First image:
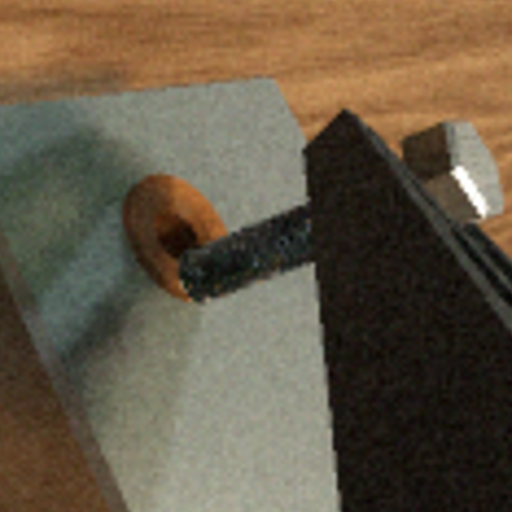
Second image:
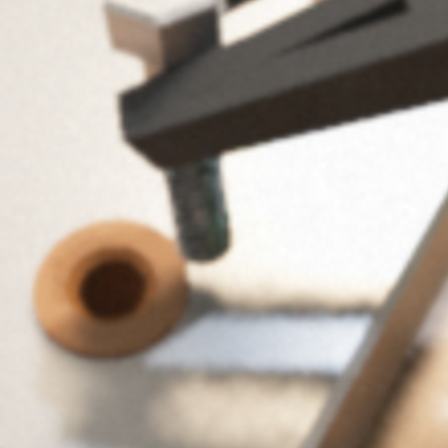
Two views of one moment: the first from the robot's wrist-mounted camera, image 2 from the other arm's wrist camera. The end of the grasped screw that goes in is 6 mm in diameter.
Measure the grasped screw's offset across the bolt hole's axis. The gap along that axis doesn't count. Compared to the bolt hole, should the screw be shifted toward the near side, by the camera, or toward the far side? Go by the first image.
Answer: Toward the far side, 8.8 mm.
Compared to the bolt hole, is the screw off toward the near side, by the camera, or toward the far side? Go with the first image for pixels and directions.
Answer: Toward the near side, 8.8 mm.
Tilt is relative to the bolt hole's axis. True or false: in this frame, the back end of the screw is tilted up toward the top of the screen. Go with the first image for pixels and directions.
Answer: False
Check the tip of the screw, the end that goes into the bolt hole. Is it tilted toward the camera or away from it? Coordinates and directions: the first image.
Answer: Toward the camera
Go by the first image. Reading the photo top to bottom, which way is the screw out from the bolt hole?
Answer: Toward the bottom
